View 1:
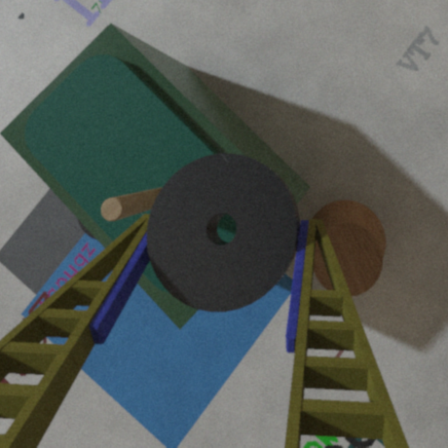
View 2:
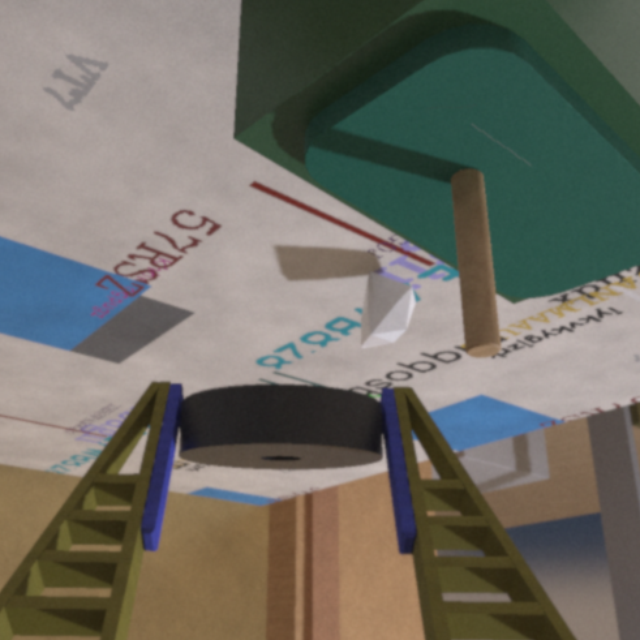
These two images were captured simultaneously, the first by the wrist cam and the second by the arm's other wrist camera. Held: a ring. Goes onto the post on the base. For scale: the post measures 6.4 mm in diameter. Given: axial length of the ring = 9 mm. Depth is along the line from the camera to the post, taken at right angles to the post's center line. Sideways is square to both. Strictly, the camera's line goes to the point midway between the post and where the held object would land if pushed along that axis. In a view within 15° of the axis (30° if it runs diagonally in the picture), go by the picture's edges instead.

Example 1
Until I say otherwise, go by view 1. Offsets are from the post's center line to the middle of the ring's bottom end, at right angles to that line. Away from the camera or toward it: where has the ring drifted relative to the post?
Toward it
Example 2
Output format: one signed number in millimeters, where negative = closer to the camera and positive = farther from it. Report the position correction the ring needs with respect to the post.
32.8
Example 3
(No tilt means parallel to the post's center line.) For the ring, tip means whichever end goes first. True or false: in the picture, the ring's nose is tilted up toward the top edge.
False
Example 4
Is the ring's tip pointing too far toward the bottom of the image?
Yes
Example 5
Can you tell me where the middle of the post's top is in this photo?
x=111, y=209
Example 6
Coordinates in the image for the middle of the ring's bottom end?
x=231, y=227
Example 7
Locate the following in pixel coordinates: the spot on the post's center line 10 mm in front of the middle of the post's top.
x=91, y=214
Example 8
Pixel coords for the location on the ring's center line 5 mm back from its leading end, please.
x=225, y=228
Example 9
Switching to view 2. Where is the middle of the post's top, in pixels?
x=483, y=351
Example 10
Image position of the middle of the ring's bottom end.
x=281, y=405
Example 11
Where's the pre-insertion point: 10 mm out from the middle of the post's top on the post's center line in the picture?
x=488, y=404
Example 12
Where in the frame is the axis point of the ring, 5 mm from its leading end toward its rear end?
x=281, y=434
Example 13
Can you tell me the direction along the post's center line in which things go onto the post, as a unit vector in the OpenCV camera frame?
[0.01, -0.92, 0.40]
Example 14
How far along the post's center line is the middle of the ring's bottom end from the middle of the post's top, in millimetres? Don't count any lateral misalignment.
11.5 mm
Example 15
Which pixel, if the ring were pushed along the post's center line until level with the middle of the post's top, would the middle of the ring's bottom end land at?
x=283, y=343
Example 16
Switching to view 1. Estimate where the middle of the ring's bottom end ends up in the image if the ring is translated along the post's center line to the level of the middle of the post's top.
x=241, y=220
